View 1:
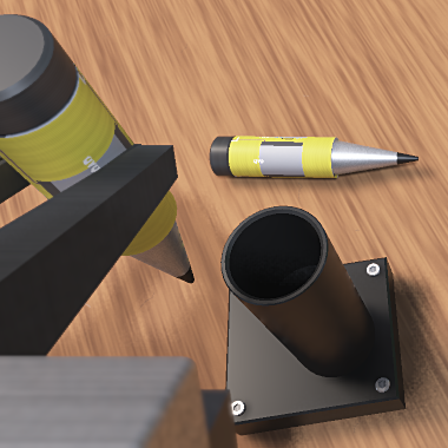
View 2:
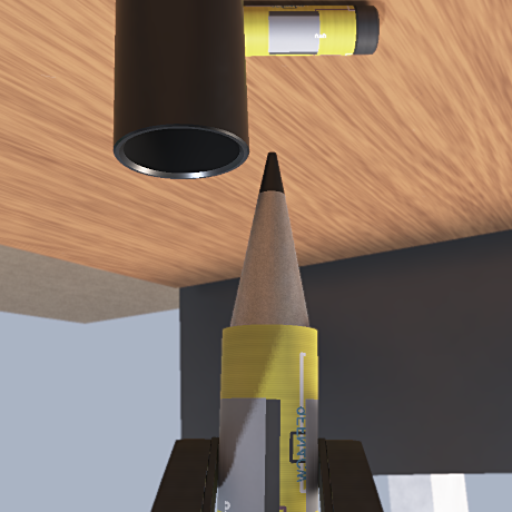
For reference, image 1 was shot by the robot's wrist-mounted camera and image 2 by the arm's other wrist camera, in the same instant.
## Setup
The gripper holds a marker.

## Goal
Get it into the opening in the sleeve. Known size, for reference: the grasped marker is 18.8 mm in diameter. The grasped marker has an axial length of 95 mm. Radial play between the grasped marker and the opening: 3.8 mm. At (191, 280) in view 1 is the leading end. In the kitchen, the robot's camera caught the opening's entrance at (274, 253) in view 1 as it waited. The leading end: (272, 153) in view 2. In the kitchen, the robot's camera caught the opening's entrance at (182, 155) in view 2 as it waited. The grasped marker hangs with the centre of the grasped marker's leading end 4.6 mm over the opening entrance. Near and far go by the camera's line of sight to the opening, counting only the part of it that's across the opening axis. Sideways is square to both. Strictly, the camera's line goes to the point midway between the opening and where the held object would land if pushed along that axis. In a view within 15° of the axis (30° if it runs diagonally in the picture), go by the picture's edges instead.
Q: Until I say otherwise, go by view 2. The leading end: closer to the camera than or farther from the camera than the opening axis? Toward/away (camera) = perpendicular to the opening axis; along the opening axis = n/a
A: Closer
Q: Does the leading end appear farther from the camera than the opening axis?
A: No
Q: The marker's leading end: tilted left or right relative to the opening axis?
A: Right
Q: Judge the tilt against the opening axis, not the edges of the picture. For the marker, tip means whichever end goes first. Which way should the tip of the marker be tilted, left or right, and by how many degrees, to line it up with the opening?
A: Left, 3 degrees
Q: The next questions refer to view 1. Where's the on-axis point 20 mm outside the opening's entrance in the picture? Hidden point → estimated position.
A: (251, 222)
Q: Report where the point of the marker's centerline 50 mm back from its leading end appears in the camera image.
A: (111, 192)
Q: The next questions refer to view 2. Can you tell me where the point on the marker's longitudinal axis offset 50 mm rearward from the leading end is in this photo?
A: (269, 392)
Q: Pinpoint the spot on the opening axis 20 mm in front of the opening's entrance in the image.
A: (183, 239)
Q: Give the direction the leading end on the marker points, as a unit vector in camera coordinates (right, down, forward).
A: [0.01, -0.96, 0.26]
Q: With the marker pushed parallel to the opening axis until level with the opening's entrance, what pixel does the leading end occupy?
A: (271, 134)
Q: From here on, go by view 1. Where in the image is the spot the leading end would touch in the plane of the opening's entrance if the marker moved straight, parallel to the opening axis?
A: (197, 286)
